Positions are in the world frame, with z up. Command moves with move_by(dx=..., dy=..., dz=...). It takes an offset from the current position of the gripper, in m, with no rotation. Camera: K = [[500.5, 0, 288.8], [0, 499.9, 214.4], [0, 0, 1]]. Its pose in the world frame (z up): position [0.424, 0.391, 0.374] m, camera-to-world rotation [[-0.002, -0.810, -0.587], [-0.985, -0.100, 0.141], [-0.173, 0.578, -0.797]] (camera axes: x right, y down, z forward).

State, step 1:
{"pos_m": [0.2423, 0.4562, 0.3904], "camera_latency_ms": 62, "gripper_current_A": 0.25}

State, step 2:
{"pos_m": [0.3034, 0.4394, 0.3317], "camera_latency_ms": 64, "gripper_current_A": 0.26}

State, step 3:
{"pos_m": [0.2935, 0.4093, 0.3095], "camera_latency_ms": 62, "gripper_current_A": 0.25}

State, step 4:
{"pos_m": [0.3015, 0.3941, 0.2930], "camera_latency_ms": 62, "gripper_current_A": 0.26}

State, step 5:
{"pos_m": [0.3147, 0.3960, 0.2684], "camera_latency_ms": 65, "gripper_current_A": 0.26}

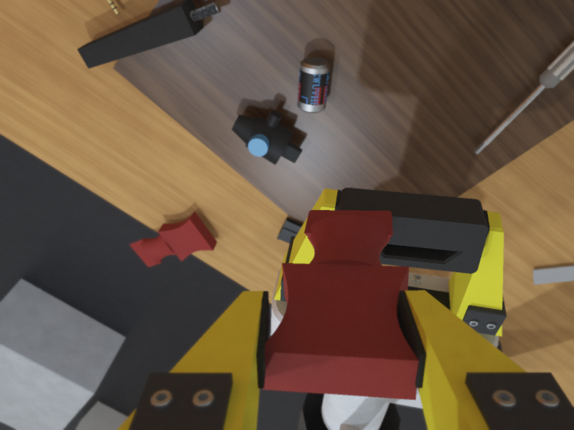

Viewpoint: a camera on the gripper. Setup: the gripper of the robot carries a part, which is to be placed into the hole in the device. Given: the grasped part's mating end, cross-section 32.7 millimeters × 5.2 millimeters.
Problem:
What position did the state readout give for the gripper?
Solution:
[0.3147, 0.3960, 0.2684]
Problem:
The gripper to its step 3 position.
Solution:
move_by(dx=-0.0212, dy=0.0133, dz=0.0411)
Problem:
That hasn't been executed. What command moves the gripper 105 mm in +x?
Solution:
move_by(dx=0.1050, dy=0.0000, dz=0.0000)
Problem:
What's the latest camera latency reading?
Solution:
65 ms
